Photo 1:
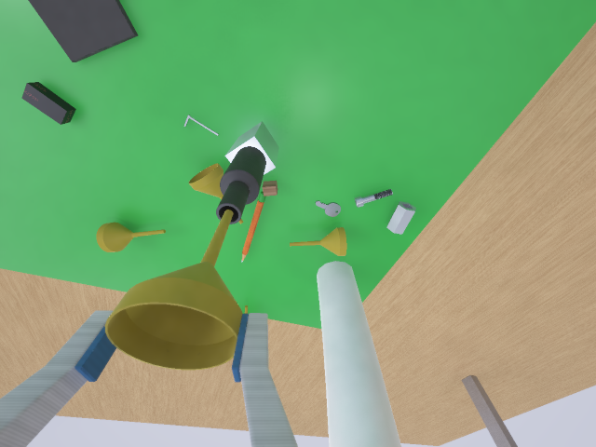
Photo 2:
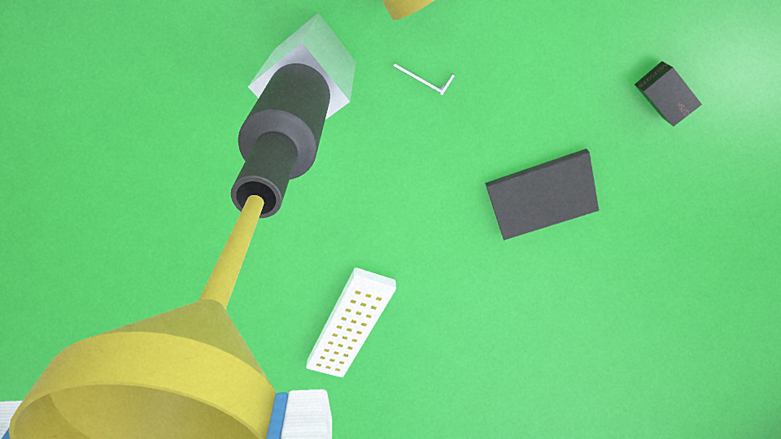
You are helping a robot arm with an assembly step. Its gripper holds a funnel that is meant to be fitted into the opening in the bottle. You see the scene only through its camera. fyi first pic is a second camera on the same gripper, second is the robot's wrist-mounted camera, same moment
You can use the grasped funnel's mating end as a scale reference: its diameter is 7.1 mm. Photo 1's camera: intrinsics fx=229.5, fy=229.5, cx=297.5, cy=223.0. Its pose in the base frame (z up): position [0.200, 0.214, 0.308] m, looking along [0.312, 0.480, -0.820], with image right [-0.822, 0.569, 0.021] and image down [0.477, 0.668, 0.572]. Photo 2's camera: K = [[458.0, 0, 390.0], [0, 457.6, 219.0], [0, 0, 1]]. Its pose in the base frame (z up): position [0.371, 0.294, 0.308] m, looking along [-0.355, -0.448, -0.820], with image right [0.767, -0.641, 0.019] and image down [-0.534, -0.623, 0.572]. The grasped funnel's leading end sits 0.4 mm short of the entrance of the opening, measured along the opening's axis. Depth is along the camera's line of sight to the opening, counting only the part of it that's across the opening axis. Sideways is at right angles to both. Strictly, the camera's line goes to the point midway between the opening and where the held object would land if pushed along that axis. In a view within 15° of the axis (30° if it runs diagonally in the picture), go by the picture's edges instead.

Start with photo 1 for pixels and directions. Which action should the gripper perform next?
It's lined up and straight, so guide it straight in.
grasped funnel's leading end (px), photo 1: (228, 213)
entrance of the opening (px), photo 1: (228, 214)
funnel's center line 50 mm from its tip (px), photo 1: (206, 266)
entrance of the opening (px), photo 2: (256, 198)
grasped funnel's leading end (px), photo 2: (255, 201)
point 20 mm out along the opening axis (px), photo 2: (241, 233)
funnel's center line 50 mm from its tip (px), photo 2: (210, 309)
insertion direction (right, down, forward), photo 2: [-0.02, -0.57, 0.82]
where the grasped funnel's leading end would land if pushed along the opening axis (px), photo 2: (255, 201)
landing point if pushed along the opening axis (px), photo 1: (229, 212)
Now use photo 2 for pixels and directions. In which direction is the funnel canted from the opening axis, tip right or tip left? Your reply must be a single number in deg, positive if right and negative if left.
0
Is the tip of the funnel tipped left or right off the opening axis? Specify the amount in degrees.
0°
